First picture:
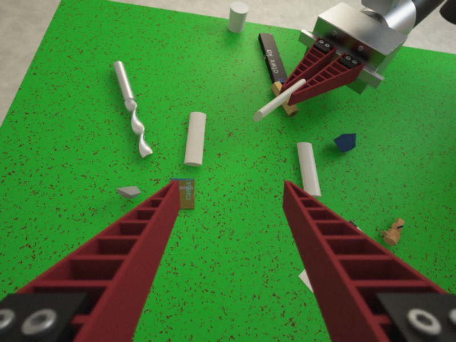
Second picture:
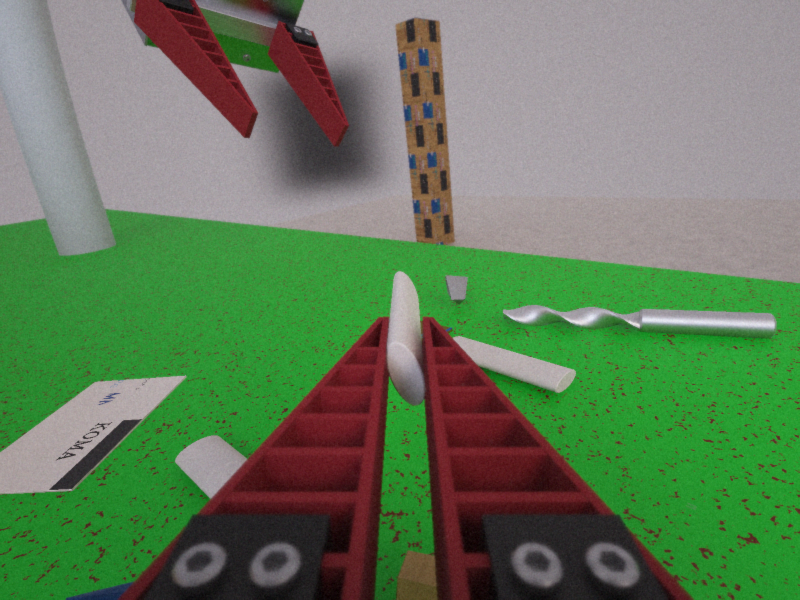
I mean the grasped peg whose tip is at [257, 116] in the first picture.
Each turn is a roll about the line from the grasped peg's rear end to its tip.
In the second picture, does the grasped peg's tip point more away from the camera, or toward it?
Away

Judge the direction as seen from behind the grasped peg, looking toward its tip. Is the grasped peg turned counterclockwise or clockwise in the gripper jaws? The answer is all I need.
Counterclockwise

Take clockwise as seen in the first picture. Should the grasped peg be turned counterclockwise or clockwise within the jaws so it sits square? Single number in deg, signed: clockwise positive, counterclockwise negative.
-19
